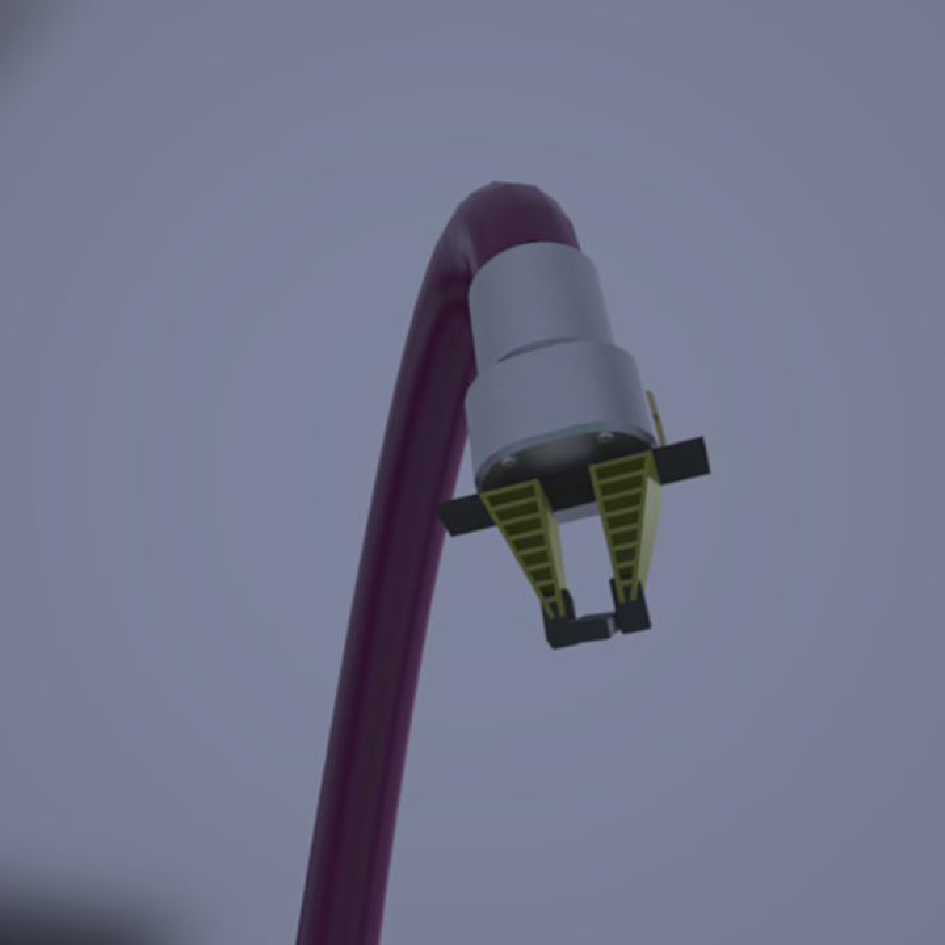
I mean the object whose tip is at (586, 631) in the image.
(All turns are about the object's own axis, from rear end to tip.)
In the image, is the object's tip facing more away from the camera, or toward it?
toward

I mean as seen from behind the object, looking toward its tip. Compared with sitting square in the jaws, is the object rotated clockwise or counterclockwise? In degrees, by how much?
counterclockwise, 5°

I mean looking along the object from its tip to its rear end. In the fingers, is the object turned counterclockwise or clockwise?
clockwise

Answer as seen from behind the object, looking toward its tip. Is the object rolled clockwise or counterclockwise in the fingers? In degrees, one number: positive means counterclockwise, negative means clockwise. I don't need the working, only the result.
+5

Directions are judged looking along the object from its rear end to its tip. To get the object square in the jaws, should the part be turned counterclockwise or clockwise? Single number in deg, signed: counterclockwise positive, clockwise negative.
-5
